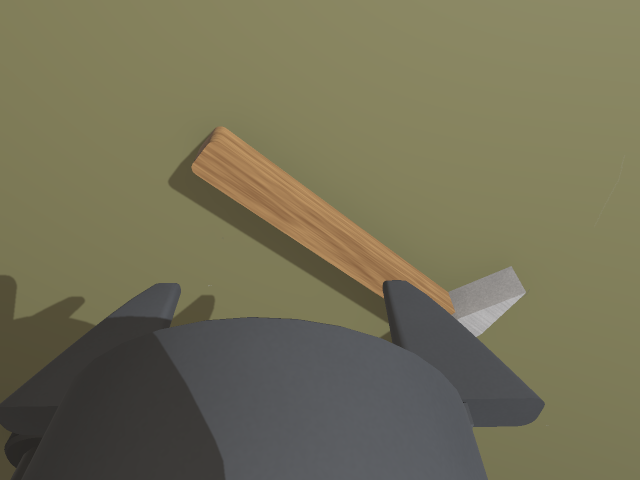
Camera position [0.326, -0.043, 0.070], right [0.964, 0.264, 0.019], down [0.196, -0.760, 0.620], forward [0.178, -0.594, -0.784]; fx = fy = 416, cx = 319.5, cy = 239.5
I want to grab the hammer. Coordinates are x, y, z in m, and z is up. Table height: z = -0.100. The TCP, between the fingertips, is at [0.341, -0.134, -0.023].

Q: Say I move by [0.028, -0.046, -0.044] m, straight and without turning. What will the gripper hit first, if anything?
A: Nothing

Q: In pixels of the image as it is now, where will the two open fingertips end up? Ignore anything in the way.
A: [257, 298] and [390, 296]

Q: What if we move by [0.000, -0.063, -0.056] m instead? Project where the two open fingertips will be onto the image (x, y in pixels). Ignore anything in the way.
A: [199, 295] and [324, 293]

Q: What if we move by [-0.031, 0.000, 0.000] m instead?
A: [74, 269] and [286, 267]

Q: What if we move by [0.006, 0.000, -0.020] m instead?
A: [210, 250] and [389, 248]

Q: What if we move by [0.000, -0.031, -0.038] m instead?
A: [198, 274] and [345, 272]

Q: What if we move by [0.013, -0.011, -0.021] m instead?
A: [227, 274] and [396, 272]

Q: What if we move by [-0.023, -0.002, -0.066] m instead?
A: [161, 172] and [308, 170]

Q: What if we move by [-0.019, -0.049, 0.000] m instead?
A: [119, 369] and [288, 366]

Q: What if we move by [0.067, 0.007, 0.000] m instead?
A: [390, 309] and [579, 307]
